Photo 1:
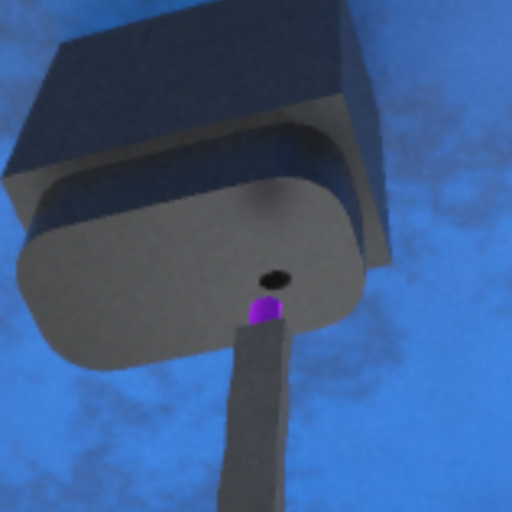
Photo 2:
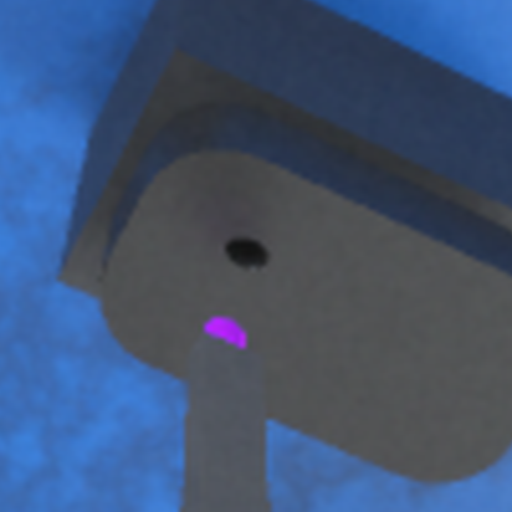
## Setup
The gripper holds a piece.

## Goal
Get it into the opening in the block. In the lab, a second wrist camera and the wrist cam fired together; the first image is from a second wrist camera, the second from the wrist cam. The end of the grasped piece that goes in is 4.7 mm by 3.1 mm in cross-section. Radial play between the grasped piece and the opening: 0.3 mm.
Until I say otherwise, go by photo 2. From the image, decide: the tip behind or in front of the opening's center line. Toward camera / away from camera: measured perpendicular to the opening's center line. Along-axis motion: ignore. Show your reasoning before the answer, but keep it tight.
Photo 2: tip at [225, 331], opening at [247, 253]
Photo 1: tip at [266, 305], opening at [275, 280]
Let g be the gap along the axis, d the offset away from photo 2's camera, and s the offset to the right in photo 2
s ≈ -2.5 mm
In photo 2 it looks 8.7 mm out along the axis: 0.4 g + 0.92 d + 0.01 s = 8.7
In photo 1 it looks 3.7 mm out along the axis: 0.59 g - 0.57 d + 0.58 s = 3.7
Solving: g = 12.6 mm, d = 4.0 mm
Final answer: Behind
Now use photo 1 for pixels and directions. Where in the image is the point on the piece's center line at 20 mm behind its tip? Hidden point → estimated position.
[259, 393]
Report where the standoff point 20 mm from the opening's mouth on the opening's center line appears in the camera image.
[270, 360]
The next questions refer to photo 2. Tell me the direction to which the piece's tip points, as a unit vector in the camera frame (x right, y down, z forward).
[0.00, -0.35, 0.94]
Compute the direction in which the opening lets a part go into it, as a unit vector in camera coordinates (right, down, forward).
[0.01, -0.35, 0.94]
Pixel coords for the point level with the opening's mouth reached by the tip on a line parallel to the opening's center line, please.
[226, 285]
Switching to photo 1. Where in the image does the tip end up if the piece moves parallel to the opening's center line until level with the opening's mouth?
[269, 256]
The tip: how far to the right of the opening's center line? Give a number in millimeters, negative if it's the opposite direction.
-1.2
